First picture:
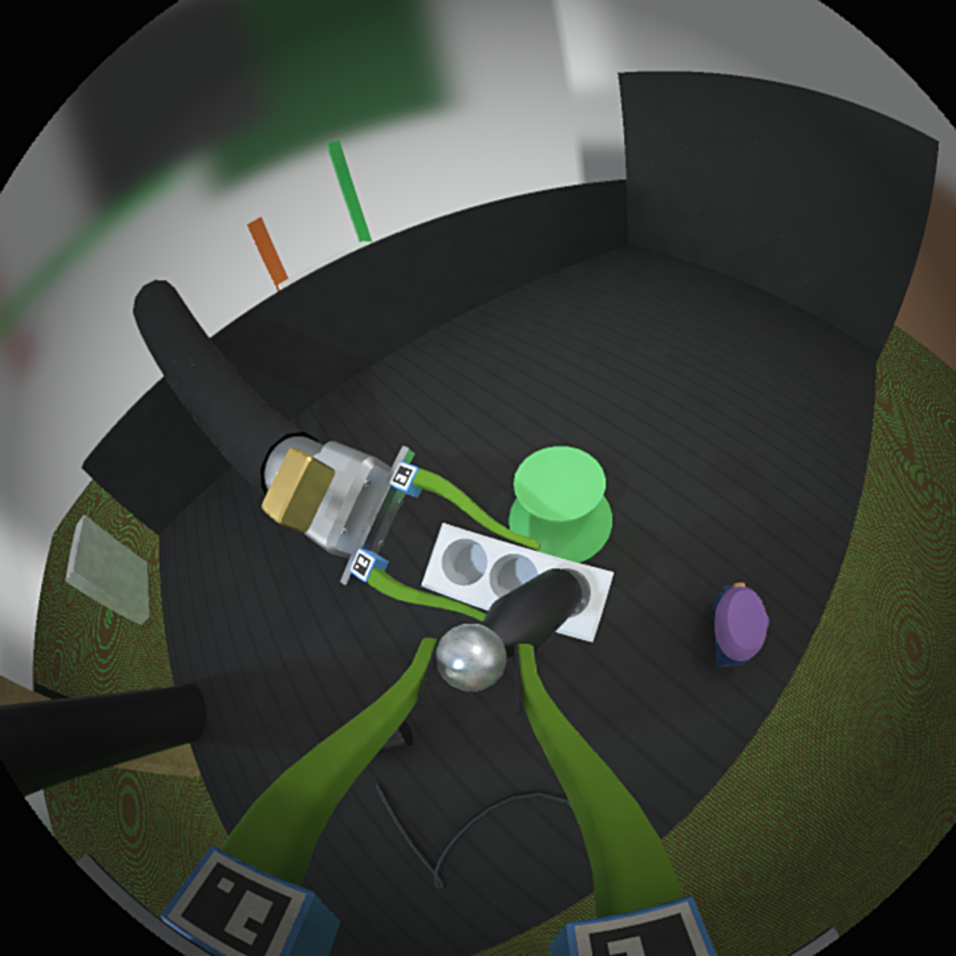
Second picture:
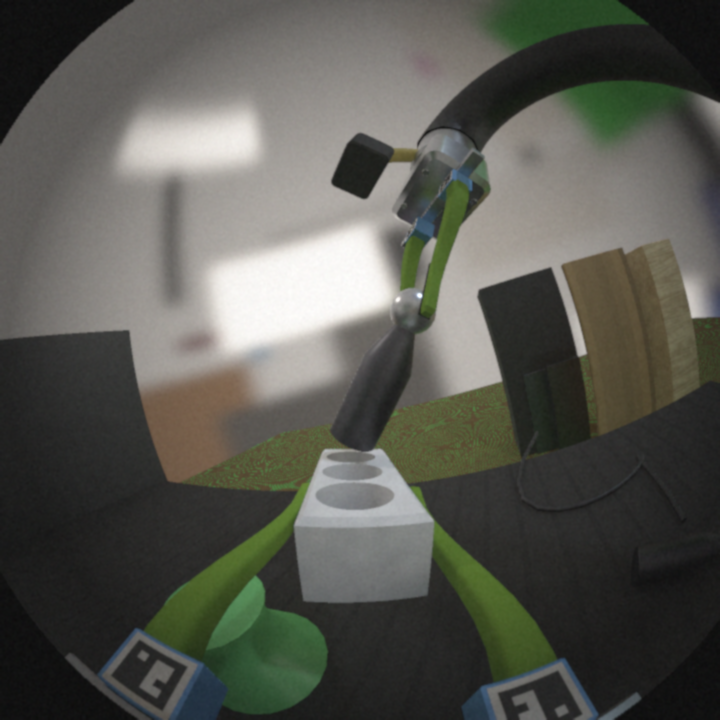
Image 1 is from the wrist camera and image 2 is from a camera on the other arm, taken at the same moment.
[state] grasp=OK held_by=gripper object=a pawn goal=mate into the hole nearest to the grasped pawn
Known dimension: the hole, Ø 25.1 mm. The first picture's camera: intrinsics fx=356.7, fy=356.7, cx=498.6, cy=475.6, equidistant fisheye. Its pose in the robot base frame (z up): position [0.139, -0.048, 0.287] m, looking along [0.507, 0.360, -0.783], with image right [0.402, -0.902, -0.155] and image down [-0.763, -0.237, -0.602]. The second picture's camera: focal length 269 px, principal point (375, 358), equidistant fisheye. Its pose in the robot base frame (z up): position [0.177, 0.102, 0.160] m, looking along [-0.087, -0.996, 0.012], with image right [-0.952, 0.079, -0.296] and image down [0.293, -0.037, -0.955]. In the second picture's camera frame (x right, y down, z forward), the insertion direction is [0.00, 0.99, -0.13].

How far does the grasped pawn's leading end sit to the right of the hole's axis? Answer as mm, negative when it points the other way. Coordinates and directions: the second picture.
0.6
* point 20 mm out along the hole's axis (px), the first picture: (565, 593)
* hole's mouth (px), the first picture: (565, 593)
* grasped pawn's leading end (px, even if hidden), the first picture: (558, 592)
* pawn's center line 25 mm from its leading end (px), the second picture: (373, 394)
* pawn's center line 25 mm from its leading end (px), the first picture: (534, 611)
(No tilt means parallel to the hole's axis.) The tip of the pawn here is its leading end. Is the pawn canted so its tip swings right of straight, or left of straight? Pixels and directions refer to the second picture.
Left
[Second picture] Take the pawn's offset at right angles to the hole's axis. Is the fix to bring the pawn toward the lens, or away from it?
Away from the lens, 3.4 mm.
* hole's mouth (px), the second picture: (350, 456)
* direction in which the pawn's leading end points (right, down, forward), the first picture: [0.52, -0.02, 0.85]
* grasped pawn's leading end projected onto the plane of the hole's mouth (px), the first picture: (558, 592)
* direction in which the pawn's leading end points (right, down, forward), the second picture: [-0.42, 0.90, 0.09]
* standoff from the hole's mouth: 10.1 mm
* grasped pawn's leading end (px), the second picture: (352, 438)
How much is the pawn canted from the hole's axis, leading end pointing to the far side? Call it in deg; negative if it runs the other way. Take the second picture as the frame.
16
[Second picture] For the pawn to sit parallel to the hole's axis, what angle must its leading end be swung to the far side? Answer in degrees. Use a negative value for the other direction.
-16
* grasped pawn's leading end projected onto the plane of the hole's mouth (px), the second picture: (352, 458)
